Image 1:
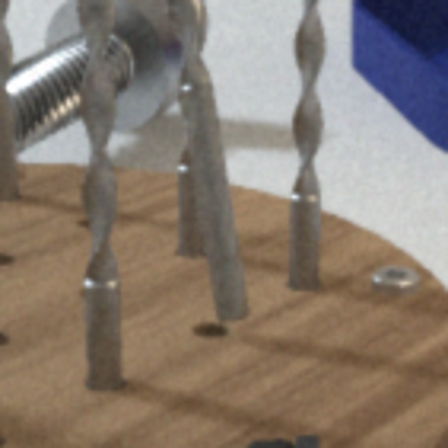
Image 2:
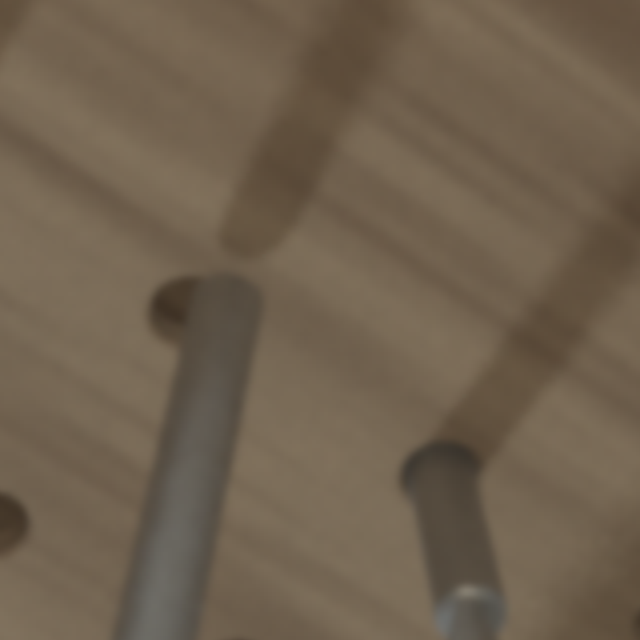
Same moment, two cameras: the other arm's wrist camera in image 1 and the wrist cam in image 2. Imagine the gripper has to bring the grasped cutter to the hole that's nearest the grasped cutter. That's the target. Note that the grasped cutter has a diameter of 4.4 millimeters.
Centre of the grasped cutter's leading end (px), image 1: [233, 318]
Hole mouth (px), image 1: [211, 329]
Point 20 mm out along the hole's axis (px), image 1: [211, 185]
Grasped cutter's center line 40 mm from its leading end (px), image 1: [185, 13]
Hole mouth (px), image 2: [190, 312]
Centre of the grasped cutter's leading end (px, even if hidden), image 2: [229, 295]
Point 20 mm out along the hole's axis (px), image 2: [206, 519]
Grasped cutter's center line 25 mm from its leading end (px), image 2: [158, 619]
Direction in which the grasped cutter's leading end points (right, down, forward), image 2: [0.18, -0.58, 0.79]
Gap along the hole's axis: 2.5 mm
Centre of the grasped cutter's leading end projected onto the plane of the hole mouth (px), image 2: [227, 272]
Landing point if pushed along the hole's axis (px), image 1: [233, 336]

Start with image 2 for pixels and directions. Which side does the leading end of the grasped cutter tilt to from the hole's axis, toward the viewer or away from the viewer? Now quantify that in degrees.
Toward, 9 degrees

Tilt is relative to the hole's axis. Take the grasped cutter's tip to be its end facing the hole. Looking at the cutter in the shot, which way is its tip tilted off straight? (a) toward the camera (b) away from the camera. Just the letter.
a

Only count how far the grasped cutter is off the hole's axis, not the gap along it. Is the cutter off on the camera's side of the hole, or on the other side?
the camera's side

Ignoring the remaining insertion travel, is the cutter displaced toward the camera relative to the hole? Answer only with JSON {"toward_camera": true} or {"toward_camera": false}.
{"toward_camera": true}

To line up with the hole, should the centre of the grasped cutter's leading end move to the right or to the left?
Left

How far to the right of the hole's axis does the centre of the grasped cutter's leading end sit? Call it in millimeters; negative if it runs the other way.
2.5
